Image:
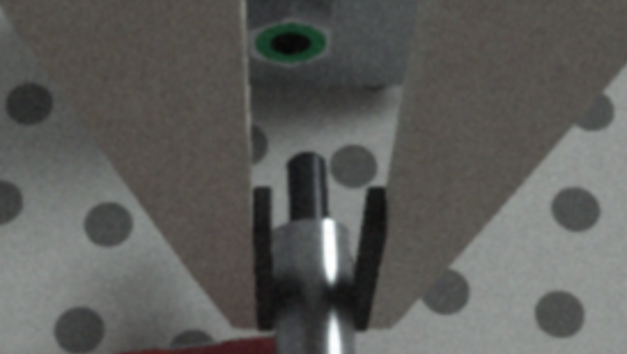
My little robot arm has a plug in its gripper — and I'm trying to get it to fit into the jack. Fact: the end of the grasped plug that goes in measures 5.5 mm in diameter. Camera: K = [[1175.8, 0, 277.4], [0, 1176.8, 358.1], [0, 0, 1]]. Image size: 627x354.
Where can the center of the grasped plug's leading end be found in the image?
(306, 157)
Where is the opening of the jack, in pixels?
(290, 43)
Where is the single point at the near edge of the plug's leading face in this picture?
(306, 151)
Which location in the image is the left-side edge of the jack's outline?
(269, 44)
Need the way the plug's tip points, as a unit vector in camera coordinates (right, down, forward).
[-0.04, -0.97, 0.24]
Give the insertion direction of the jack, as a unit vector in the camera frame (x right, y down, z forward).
[-0.02, -0.96, 0.29]
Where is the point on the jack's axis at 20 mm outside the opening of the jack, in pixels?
(293, 176)
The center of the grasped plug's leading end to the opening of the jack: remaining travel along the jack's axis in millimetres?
15.4 mm
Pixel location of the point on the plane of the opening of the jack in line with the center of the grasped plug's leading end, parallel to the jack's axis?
(303, 57)
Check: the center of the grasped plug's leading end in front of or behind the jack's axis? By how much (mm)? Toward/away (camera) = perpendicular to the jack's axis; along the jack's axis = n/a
3.7 mm behind
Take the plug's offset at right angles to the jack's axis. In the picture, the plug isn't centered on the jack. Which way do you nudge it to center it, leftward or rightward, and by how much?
Leftward, 1.8 mm
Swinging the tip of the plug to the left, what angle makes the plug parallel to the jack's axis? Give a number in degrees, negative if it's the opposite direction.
-1
